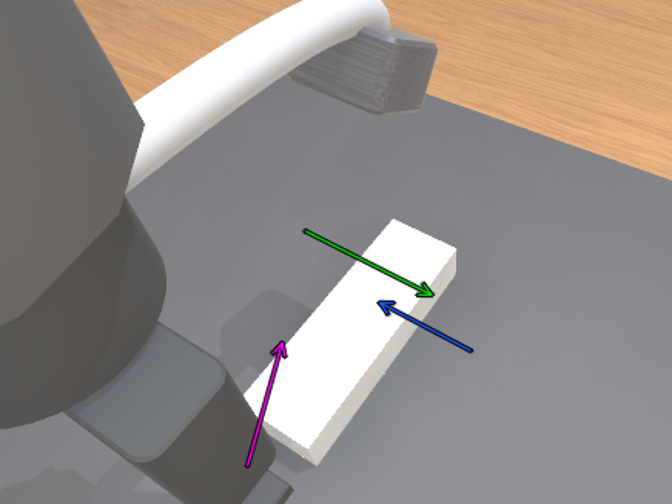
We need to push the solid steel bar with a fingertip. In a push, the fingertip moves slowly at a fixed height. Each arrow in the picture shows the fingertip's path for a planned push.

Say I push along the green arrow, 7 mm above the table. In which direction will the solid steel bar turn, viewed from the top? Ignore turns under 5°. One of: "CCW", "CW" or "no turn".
CW
